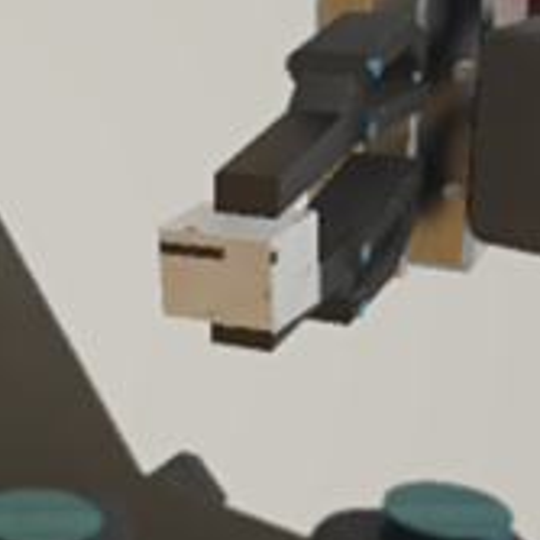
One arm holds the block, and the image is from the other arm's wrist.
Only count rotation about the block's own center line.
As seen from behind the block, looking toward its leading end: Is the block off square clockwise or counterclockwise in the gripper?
clockwise
